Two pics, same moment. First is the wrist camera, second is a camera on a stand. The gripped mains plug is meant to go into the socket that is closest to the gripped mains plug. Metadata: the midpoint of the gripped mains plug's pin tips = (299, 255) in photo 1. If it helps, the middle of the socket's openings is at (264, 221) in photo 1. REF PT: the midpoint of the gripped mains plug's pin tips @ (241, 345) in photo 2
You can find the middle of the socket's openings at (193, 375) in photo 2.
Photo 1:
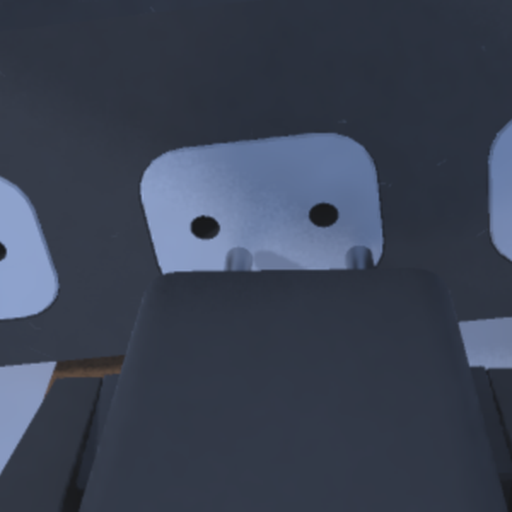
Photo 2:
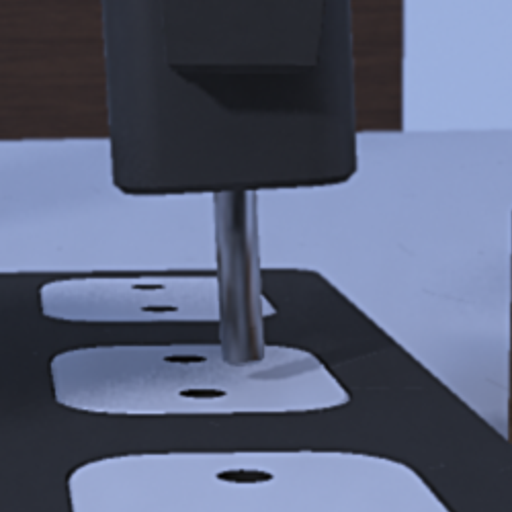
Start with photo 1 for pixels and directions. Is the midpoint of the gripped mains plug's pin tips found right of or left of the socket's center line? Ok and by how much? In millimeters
Right, 5.7 mm
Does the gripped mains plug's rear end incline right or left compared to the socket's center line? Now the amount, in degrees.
Left, 1°
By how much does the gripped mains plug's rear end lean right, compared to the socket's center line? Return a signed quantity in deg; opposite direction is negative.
-1
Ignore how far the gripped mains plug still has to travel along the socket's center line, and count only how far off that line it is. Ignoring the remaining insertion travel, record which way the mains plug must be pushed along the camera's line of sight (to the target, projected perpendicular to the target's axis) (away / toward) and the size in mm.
Toward, 4.9 mm
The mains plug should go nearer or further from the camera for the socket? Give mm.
Nearer, 4.9 mm.
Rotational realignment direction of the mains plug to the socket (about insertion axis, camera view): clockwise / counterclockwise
counterclockwise
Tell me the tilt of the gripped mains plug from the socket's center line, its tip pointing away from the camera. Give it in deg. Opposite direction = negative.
3
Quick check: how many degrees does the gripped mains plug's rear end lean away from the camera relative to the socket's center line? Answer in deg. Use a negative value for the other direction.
-3
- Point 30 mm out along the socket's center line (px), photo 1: (255, 365)
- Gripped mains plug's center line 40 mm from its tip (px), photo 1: (295, 467)
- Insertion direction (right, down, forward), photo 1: [0.00, -0.46, 0.89]
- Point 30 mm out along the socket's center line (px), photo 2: (193, 90)
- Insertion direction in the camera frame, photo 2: [0.01, 0.99, 0.14]
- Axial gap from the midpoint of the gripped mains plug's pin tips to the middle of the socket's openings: 2.3 mm
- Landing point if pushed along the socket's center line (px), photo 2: (241, 366)
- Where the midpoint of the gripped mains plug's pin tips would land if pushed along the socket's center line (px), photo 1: (299, 246)
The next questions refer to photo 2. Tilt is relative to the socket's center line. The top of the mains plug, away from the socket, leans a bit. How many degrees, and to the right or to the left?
3° to the left
